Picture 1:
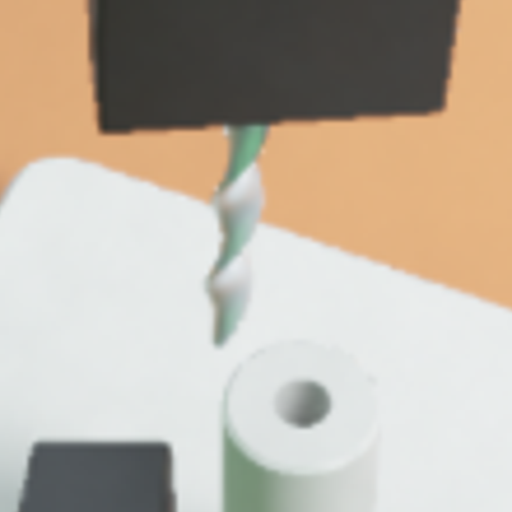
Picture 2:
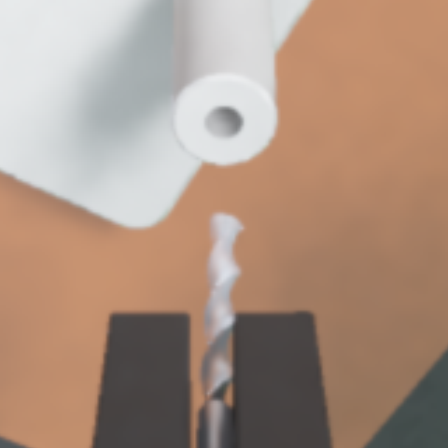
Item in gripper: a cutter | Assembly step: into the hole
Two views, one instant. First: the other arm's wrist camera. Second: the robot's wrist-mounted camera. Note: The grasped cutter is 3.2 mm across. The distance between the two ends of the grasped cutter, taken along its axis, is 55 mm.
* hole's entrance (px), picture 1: (302, 403)
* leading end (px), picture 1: (223, 329)
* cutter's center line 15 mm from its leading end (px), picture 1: (238, 172)
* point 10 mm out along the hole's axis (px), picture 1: (305, 313)
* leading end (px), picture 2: (226, 221)
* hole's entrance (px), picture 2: (223, 122)
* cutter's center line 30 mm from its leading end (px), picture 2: (216, 411)
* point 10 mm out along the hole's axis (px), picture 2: (224, 180)
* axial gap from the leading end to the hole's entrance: 9.3 mm
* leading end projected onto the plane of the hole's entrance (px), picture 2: (225, 166)
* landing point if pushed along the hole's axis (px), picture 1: (222, 412)

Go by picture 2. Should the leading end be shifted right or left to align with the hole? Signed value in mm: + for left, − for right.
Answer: 0.1

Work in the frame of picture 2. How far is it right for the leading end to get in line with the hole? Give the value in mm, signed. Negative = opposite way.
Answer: -0.1

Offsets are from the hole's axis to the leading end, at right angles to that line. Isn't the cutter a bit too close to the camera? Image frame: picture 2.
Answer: No

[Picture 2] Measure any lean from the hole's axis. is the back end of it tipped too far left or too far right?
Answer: left

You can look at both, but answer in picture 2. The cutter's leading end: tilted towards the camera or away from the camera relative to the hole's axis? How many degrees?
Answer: away, 4°

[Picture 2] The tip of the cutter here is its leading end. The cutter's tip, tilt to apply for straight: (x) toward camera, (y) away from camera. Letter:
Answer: x
